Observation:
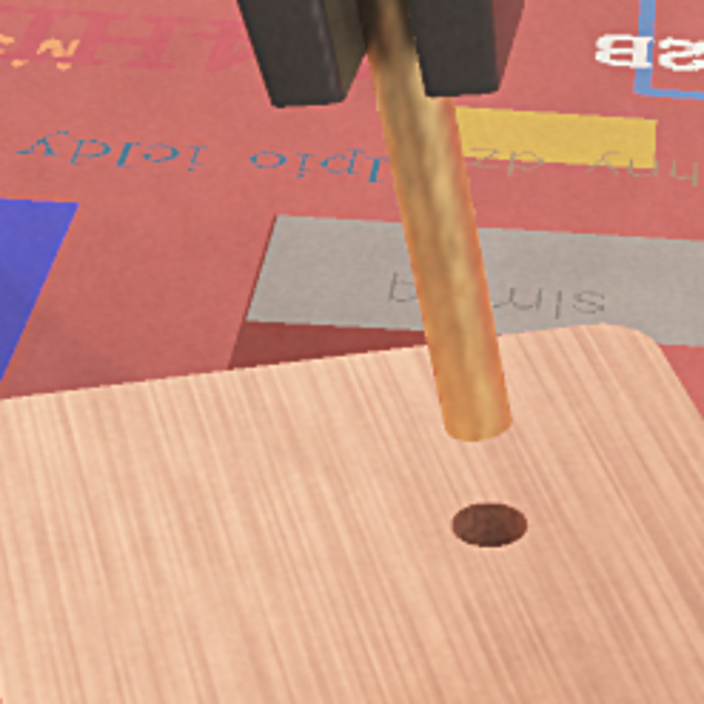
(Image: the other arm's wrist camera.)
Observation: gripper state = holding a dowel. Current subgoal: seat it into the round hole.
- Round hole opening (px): (489, 524)
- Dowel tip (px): (478, 424)
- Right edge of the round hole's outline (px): (527, 524)
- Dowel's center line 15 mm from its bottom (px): (439, 222)
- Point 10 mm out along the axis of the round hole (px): (485, 410)
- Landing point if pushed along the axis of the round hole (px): (483, 549)
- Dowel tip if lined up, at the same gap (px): (485, 399)
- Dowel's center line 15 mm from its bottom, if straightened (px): (471, 228)

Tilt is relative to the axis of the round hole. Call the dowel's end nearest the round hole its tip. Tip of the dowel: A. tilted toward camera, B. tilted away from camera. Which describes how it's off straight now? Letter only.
A

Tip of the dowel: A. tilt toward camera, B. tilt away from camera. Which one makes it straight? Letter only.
B

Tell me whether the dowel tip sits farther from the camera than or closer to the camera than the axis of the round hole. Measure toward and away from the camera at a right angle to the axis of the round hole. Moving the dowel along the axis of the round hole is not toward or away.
Closer

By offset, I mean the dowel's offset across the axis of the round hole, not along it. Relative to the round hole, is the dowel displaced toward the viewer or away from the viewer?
Toward the viewer

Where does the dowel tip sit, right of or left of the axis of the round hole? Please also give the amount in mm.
0.5 mm left

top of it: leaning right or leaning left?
left

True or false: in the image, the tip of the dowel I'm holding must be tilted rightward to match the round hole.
False
